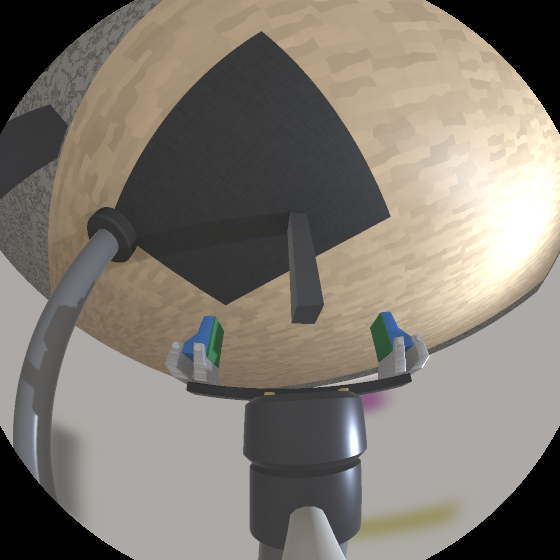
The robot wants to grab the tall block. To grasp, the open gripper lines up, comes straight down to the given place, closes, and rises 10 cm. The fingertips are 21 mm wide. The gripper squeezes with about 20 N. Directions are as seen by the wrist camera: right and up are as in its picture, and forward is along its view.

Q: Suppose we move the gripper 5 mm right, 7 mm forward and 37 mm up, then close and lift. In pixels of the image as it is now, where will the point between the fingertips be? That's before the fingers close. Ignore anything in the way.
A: (305, 267)

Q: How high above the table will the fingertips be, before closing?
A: 98 mm

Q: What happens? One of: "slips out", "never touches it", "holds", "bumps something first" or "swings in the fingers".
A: slips out
